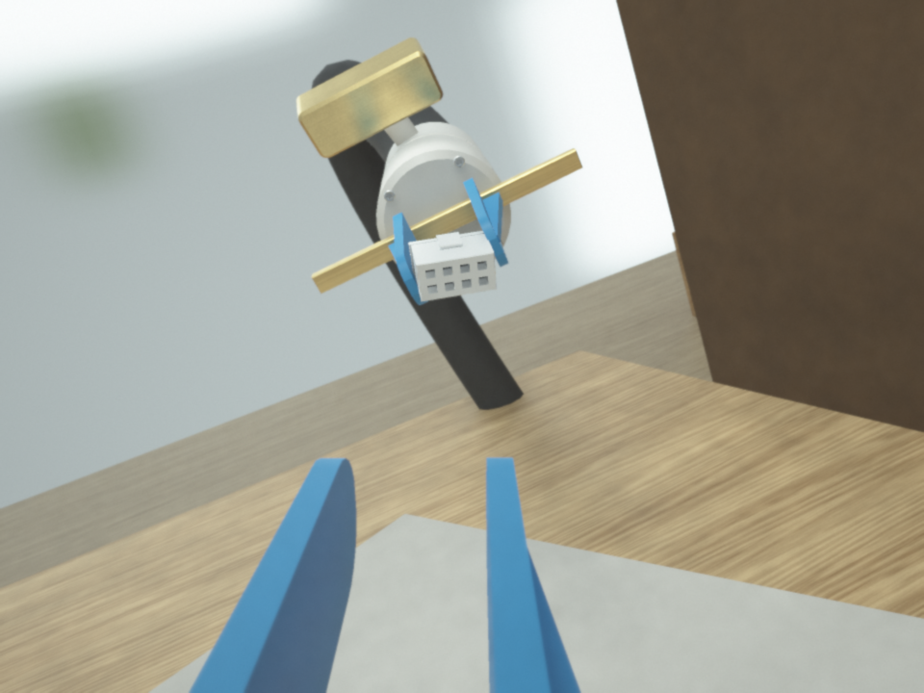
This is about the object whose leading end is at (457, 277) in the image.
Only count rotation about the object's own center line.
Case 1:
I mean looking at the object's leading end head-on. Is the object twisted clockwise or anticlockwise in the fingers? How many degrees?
19 deg clockwise
